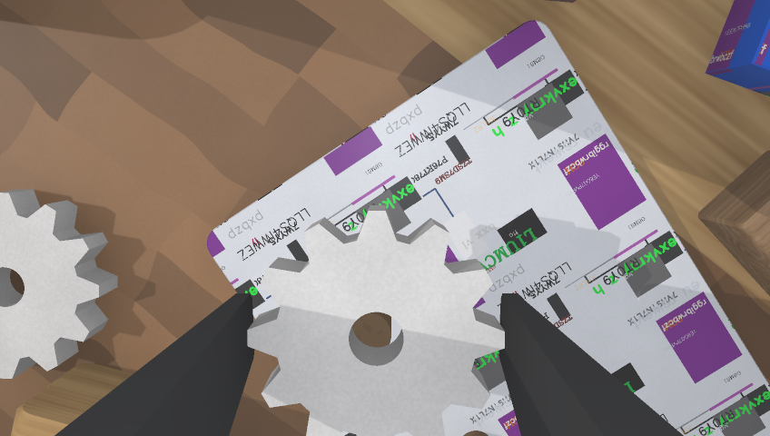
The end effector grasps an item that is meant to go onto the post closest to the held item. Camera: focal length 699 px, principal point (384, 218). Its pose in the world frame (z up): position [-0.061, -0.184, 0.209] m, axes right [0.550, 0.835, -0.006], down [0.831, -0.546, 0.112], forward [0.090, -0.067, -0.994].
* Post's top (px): (368, 335)
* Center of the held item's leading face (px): (376, 322)
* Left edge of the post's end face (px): (345, 333)
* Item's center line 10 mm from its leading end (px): (376, 334)
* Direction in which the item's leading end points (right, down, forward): [0.00, -0.10, 0.99]
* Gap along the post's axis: 1.7 mm
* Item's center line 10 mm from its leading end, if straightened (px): (376, 334)
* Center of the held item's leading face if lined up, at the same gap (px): (367, 337)

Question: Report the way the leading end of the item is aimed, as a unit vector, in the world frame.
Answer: [0.01, -0.01, -1.00]

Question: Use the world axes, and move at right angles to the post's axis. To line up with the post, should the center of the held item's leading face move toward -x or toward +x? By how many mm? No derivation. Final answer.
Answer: 1.7 mm +x

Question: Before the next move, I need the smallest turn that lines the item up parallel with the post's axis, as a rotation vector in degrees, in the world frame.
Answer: [1, 0, 0]

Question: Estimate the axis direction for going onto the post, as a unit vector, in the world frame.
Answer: [0.00, 0.00, -1.00]

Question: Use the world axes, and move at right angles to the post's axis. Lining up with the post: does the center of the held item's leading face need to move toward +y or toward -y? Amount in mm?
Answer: 3.6 mm -y

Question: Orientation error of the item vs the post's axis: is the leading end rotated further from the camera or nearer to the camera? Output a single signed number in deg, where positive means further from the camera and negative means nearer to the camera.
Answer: 1

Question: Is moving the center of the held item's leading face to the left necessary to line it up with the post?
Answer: Yes

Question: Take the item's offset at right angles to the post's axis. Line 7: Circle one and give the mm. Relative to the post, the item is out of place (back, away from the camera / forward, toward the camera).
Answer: Forward, toward the camera, 3.6 mm

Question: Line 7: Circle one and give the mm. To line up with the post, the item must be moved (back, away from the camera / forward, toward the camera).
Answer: Back, away from the camera, 3.6 mm
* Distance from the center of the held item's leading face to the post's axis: 4.0 mm
